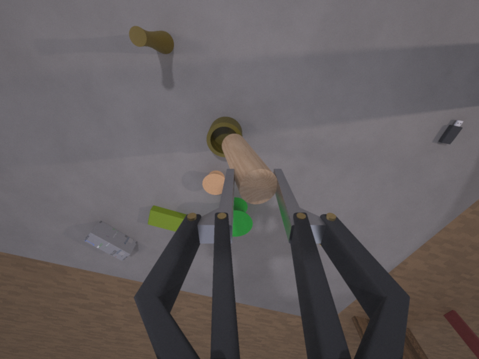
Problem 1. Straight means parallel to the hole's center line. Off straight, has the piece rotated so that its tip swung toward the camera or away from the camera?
Away from the camera
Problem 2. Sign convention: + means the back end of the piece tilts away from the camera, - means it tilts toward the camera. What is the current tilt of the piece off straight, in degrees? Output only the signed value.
-5.9
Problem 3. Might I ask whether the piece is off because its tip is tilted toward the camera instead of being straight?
No
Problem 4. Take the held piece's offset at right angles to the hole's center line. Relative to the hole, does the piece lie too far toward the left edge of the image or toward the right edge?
It lies too far toward the right edge.
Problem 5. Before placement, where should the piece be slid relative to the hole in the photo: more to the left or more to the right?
It should be slid more to the left.
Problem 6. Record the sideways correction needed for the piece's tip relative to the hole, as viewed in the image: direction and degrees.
Right, 10.6°
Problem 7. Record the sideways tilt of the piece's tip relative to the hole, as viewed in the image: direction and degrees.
Left, 10.6°
